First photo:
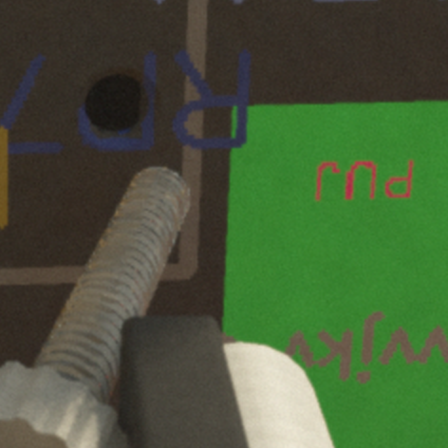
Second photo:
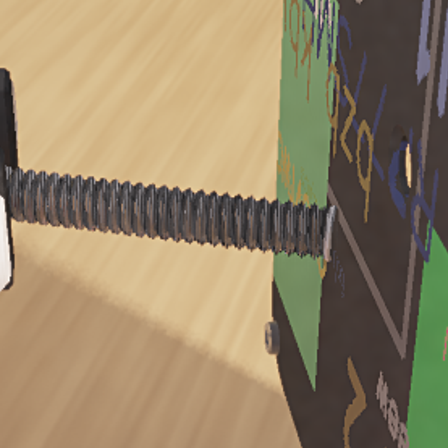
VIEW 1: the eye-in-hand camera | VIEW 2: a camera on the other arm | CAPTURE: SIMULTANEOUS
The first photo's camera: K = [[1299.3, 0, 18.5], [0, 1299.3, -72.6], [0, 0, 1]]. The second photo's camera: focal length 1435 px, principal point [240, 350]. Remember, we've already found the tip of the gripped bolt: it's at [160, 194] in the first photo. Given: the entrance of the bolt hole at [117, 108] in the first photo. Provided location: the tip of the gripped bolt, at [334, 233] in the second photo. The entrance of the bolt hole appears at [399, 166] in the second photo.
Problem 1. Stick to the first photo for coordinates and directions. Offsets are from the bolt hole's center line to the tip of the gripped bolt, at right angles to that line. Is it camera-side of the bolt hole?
No.
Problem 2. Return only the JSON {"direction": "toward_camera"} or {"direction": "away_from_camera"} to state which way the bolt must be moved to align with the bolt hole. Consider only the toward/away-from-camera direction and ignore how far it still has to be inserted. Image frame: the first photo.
{"direction": "toward_camera"}
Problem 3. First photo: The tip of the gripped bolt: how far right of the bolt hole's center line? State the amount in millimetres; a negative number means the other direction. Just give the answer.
1.1
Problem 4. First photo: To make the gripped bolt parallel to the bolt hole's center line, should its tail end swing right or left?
Right
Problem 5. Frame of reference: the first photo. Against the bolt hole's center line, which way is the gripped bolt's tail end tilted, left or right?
Left
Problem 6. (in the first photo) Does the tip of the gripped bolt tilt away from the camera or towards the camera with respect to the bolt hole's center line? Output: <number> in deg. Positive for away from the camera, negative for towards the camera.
7.2
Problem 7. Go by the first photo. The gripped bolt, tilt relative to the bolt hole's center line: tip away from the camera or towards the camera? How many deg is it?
7.2° away
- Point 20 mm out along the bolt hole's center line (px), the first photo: [149, 203]
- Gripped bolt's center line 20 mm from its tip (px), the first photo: [108, 303]
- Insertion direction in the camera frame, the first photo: [-0.06, -0.26, 0.96]
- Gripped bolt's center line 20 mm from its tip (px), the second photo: [146, 210]
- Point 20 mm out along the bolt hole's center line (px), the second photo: [207, 176]
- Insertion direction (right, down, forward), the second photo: [0.99, -0.07, 0.14]
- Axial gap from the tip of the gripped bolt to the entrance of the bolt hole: 7.2 mm
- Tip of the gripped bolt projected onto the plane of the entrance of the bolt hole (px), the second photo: [402, 229]
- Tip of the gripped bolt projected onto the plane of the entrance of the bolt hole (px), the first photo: [148, 160]
